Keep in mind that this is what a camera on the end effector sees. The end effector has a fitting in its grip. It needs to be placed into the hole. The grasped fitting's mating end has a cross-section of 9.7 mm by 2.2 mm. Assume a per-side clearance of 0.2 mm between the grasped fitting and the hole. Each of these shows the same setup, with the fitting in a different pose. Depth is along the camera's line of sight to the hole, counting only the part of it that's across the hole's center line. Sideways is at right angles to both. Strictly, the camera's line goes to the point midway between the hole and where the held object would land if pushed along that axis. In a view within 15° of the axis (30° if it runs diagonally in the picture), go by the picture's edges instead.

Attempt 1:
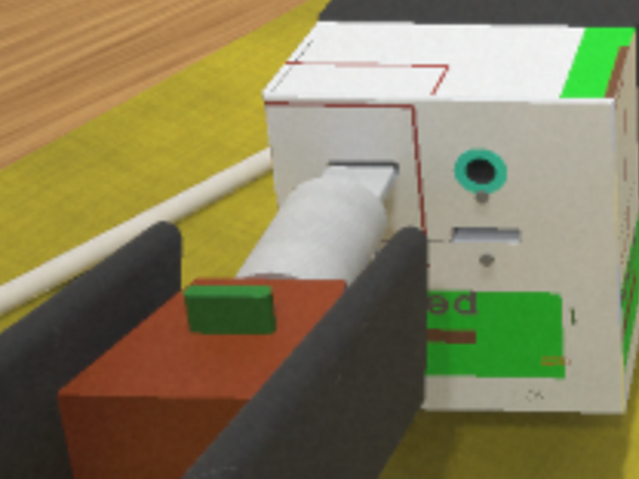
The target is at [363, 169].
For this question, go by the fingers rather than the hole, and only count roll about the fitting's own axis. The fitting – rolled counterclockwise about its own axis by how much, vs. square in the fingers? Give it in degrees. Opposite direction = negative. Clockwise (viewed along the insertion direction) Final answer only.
0
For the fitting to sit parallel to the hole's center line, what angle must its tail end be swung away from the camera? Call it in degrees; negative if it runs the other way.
0
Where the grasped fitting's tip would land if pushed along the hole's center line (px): [363, 169]

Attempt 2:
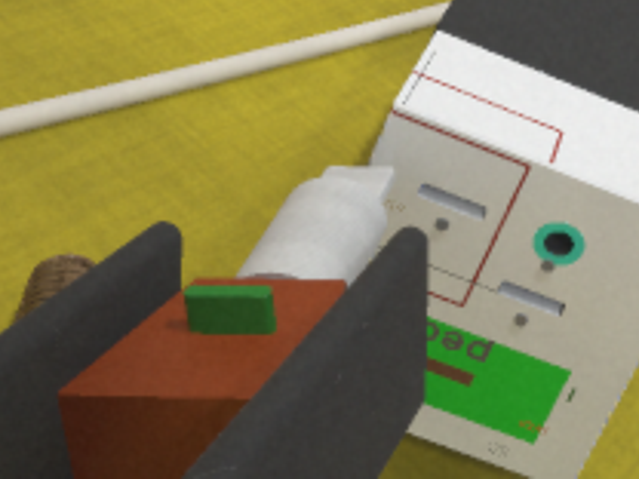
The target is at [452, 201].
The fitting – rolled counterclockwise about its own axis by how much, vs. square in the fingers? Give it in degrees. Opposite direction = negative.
0
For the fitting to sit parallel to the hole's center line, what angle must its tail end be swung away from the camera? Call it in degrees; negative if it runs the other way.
0
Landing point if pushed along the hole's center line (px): [367, 163]

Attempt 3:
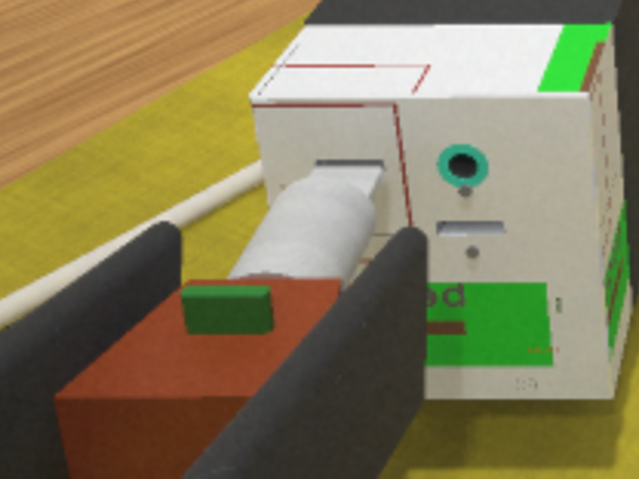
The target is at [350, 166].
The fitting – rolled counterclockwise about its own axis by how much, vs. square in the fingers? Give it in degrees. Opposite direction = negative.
0
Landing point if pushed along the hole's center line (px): [363, 149]

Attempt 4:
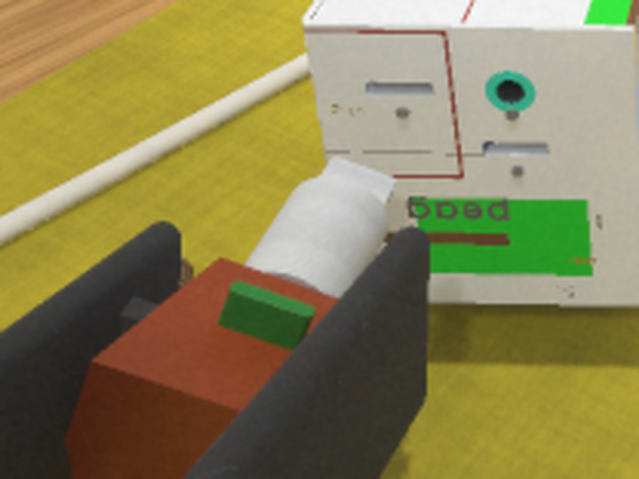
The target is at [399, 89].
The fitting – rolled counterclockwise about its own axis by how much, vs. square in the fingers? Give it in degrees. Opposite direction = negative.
-23
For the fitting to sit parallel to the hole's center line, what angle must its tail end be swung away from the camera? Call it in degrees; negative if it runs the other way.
5
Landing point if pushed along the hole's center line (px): [395, 111]

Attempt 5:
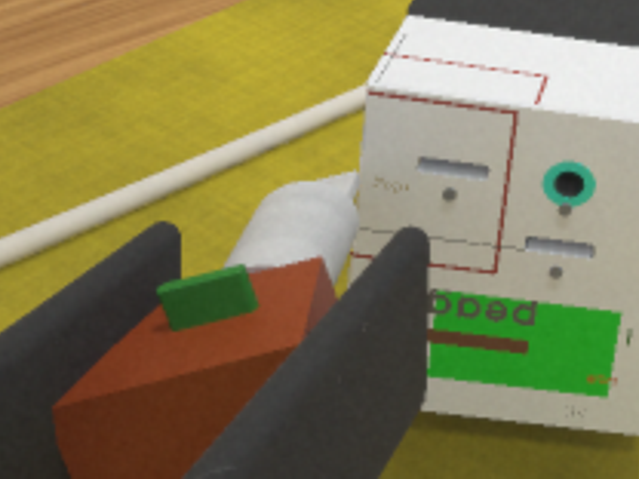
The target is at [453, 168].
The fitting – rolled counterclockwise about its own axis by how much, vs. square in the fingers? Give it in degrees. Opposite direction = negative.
13
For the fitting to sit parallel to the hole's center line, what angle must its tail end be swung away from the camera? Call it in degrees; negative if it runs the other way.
5
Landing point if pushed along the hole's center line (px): [329, 178]

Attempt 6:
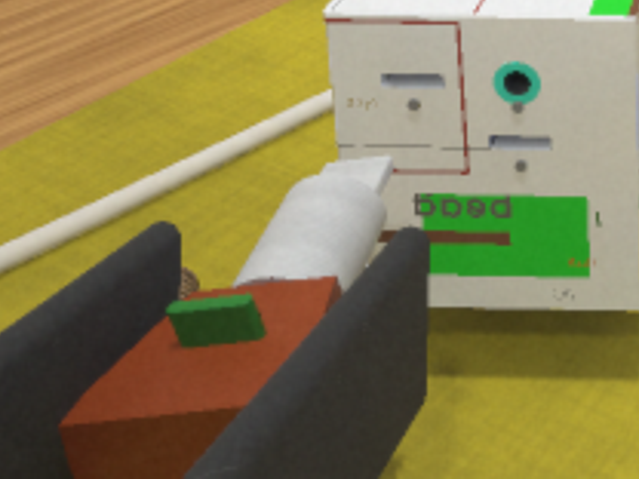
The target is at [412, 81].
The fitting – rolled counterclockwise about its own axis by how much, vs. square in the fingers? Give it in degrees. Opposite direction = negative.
9
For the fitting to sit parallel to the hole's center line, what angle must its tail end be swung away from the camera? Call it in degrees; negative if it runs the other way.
-4
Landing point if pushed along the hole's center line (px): [413, 80]
